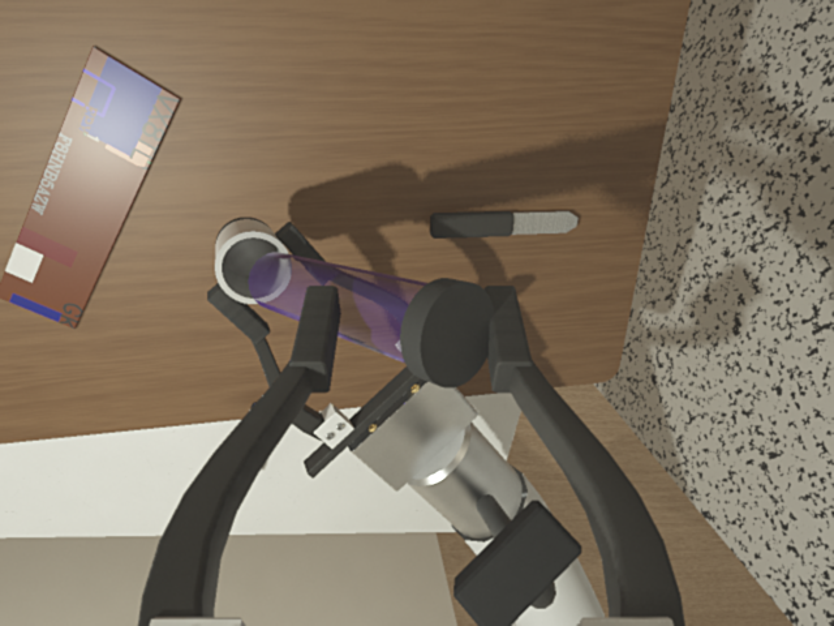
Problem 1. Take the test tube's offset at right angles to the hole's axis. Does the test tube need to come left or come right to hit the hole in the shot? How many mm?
Left, 8 mm
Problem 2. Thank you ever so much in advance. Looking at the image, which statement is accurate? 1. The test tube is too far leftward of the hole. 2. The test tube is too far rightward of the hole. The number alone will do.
2
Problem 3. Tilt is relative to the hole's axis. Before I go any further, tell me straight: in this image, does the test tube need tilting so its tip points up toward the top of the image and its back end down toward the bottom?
Yes
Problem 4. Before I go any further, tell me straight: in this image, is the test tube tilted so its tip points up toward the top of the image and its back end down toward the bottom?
No
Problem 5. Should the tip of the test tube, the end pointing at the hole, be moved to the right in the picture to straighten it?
Yes
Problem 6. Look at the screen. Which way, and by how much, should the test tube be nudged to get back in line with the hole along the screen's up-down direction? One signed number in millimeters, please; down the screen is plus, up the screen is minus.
-4 mm
